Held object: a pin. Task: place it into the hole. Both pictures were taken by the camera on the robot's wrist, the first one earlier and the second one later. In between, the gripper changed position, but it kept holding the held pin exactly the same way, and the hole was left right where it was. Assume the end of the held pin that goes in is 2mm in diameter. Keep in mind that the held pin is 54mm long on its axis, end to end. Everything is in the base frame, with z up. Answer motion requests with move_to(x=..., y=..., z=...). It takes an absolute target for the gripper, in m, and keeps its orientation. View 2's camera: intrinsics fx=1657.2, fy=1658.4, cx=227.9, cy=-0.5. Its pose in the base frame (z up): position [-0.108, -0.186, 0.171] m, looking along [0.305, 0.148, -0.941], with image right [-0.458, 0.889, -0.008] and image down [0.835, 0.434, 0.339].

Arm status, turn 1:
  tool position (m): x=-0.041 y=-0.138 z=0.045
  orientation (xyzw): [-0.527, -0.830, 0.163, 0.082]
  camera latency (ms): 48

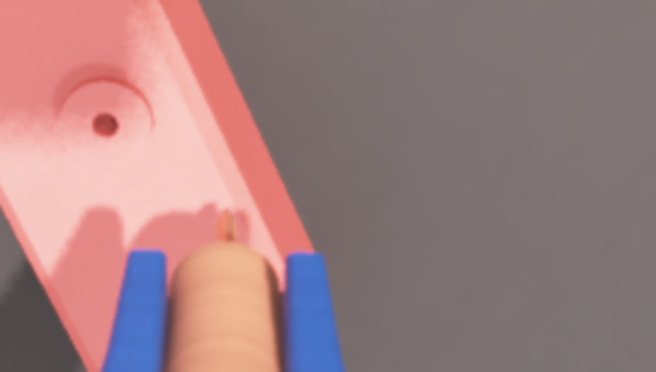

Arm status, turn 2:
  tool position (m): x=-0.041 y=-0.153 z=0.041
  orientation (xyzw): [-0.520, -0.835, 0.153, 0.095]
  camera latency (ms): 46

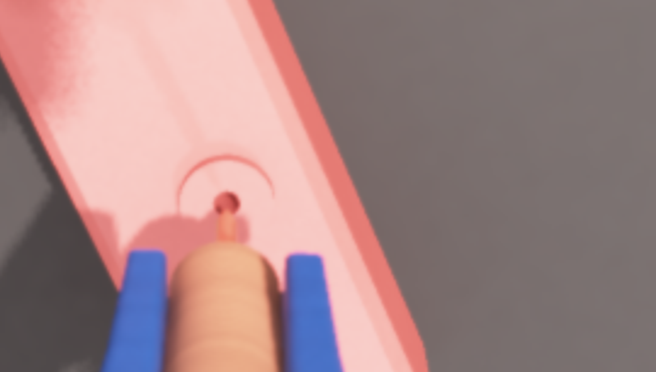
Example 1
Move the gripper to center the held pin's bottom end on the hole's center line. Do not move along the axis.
move_to(x=-0.041, y=-0.153, z=0.041)
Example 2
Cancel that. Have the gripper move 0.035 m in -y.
move_to(x=-0.041, y=-0.188, z=0.041)
